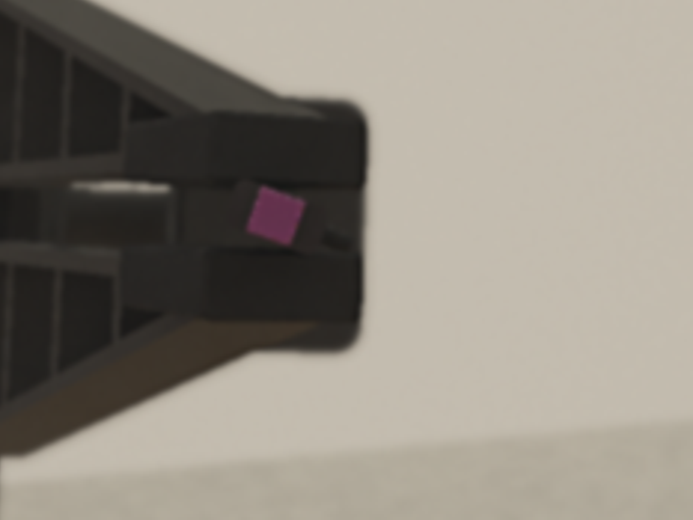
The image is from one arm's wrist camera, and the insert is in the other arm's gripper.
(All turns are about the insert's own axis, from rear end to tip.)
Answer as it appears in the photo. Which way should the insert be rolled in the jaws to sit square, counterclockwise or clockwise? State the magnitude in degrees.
18° counterclockwise

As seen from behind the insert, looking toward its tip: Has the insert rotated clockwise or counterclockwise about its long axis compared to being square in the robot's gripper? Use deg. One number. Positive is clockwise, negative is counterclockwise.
-18

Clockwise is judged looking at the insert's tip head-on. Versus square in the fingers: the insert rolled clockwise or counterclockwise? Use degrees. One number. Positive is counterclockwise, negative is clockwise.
-18
